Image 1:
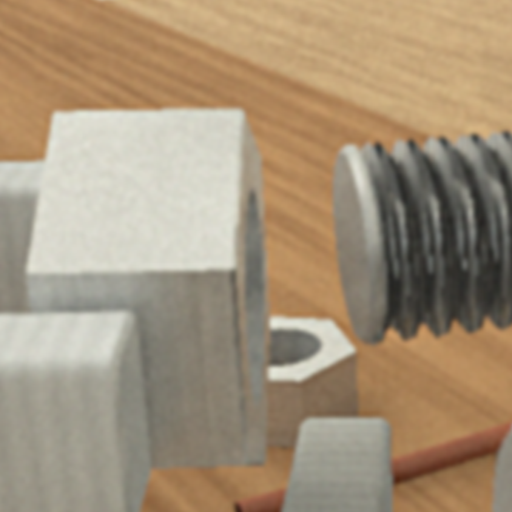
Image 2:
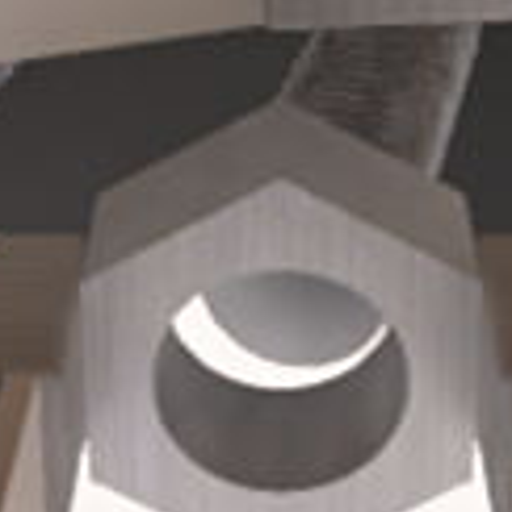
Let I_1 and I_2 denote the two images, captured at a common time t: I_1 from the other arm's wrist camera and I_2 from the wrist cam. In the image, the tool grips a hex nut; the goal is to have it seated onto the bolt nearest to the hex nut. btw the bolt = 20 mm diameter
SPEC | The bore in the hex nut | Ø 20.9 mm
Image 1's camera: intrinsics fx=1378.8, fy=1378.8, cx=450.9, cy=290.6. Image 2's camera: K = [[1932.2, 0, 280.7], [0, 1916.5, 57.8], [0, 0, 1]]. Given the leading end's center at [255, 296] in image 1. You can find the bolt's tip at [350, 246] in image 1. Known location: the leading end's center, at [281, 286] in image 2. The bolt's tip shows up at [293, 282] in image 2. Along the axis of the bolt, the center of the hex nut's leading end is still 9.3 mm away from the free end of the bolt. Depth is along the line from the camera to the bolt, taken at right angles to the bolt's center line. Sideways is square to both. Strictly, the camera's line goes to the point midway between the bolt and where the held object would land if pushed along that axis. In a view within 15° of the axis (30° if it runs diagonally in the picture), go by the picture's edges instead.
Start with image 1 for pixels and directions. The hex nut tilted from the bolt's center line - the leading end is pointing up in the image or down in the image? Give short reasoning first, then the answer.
Leading end at [255, 296]
10 mm back along its center line: [150, 299]
If it were straight, that would be at [149, 308]
The difference has a component of 8.9 px up in the image
At about 10.55 px/mm, that's 8.9 / 10.55 = 0.8 mm
Its back end leans asin(0.8 / 10) = 5° that way, so its leading end points down in the image
=> down
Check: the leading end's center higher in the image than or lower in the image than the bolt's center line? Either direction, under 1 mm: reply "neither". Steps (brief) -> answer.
Leading end at [255, 296], bolt at [350, 246]
Gap along the axis ≈ 9.3 mm
Pushed straight on, it lands at [350, 286]
Its miss has a component of 39.9 px down in the image
Scale that way ≈ 10.36 px/mm
Offset = 39.9 / 10.36 = 3.9 mm
=> lower
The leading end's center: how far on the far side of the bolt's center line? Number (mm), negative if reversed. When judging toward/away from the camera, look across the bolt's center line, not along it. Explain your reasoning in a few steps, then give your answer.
Image 1: leading end at [255, 296], bolt at [350, 246]
Image 2: leading end at [281, 286], bolt at [293, 282]
Let g be the gap along the axis, d the offset away from image 1's camera, and s the offset downward in image 1
s ≈ 3.9 mm
In image 1 it looks 9.5 mm out along the axis: 0.99 g + 0.16 d = 9.5
In image 2 it looks -0.9 mm across the axis (right is positive): 0.74 d - 0.67 s = -0.9
Solving: g = 9.2 mm, d = 2.3 mm
=> 2.3
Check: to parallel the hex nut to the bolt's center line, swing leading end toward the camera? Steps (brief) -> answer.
If it were straight, the hex nut would be seen about 85° from end-on
It's seen about 95° from end-on
Its back end leans 95 - 85 = 10° away from the camera, so its leading end points toward the camera
=> no
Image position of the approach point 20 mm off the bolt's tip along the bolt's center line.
[137, 268]
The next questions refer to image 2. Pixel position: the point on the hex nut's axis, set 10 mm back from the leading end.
[281, 341]
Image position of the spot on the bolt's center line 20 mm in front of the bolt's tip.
[248, 387]
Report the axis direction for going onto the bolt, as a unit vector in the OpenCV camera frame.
[0.20, -0.34, 0.92]
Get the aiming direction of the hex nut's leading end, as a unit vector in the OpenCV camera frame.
[0.00, -0.36, 0.93]
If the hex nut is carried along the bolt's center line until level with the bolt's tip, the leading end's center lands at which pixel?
[300, 241]
